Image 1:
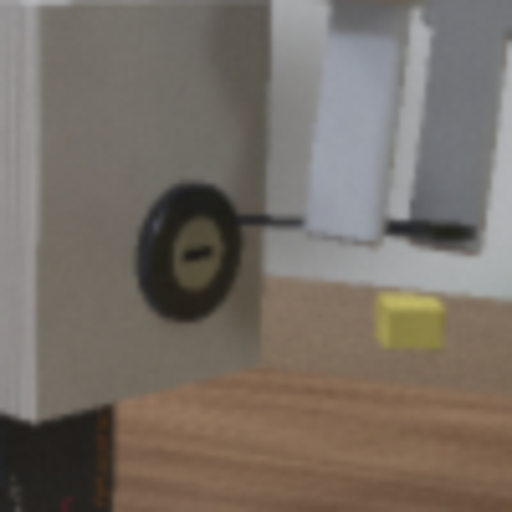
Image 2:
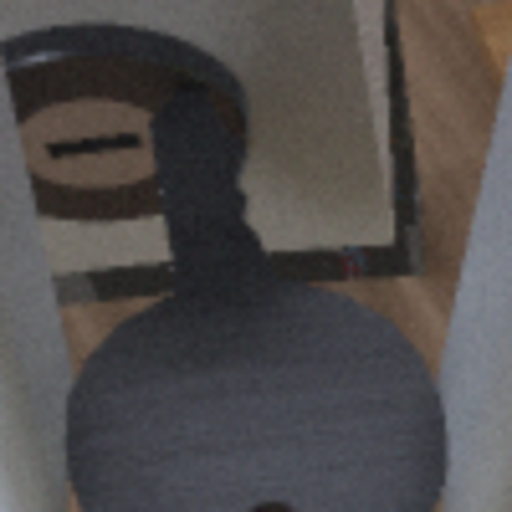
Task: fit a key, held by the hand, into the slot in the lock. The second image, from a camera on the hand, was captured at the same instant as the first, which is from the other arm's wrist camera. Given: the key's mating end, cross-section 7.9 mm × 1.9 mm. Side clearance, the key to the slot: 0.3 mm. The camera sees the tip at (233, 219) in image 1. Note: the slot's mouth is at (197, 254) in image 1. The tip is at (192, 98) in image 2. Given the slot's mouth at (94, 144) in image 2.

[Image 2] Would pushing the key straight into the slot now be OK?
No. Tilt the key's back end 8° left and 7° away from the camera, pivoting on its tip. Turn it 9° counterclockwise, as seen from its back end. Move the key 8.2 mm left and 7.8 mm away from the camera. Then guide it straight in.
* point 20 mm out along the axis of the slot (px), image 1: (279, 270)
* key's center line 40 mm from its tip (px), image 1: (421, 230)
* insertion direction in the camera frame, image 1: [-0.67, -0.24, 0.70]
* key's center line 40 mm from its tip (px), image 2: (264, 487)
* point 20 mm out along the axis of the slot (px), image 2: (85, 332)
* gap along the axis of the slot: 0.4 mm
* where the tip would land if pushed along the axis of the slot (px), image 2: (192, 94)
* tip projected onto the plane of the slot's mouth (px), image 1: (232, 219)
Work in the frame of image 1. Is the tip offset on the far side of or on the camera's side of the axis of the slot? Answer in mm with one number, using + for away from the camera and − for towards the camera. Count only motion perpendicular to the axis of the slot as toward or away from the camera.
8.2
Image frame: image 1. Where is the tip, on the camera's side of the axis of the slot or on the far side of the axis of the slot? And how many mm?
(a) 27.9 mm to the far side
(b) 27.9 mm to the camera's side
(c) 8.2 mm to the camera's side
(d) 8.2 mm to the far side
d
